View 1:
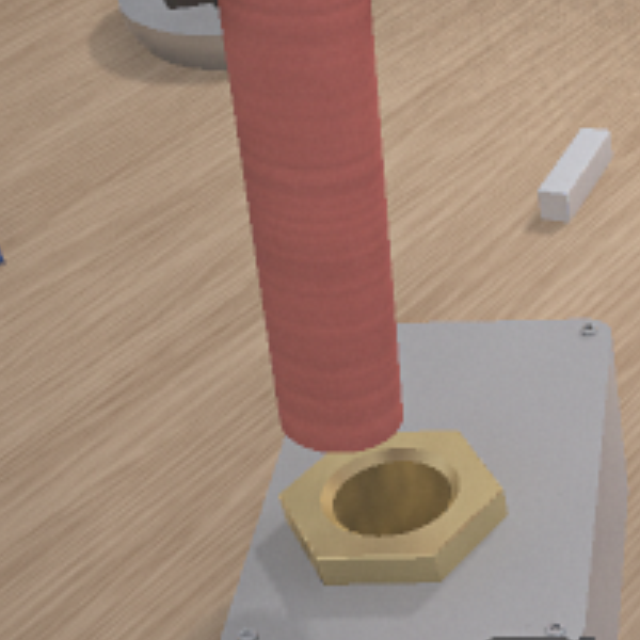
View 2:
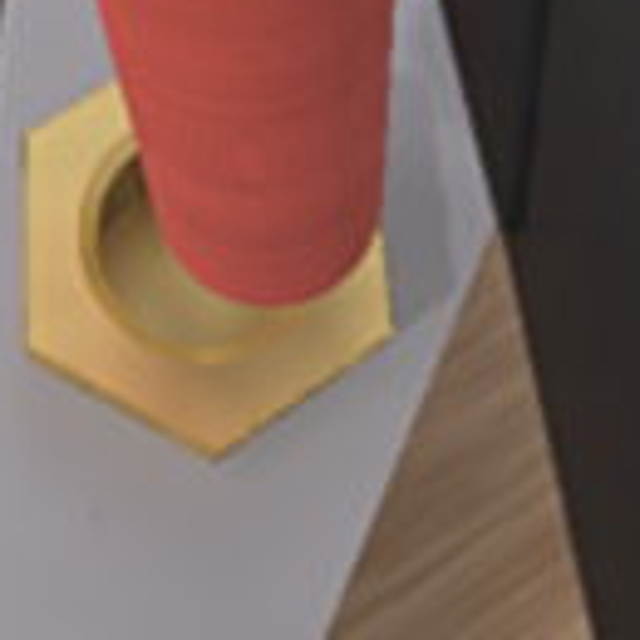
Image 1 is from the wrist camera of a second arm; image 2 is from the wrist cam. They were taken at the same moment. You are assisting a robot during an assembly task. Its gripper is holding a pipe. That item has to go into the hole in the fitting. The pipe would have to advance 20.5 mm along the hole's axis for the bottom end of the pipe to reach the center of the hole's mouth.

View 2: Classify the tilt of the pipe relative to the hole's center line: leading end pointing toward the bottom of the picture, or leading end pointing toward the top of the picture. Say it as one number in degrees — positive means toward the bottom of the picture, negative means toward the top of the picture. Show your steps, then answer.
Leading end at (268, 190)
30 mm back along its center line: (257, 86)
If it were straight, that would be at (297, 97)
The difference has a component of 11.4 px toward the top of the picture
At about 10.88 px/mm, that's 11.4 / 10.88 = 1.0 mm
Its top leans asin(1.0 / 30) = 2° that way, so its leading end points toward the bottom of the picture
Answer: 2
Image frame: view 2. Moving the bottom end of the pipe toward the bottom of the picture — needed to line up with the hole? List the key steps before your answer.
Leading end at (268, 190), hole at (204, 230)
Gap along the axis ≈ 20.5 mm
Pushed straight in, it lands at (252, 240)
Its miss has a component of 9.4 px toward the bottom of the picture
Scale that way ≈ 8.99 px/mm
Offset = 9.4 / 8.99 = 1.0 mm
Answer: no
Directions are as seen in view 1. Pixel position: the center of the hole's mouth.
(390, 490)
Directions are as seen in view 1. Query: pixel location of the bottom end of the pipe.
(341, 416)
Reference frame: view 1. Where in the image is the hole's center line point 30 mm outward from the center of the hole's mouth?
(360, 371)
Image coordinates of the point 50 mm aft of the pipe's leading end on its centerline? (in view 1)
(315, 182)
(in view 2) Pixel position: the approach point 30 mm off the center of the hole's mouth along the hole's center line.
(221, 152)
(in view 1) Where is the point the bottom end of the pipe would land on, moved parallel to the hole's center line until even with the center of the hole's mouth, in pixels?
(363, 496)
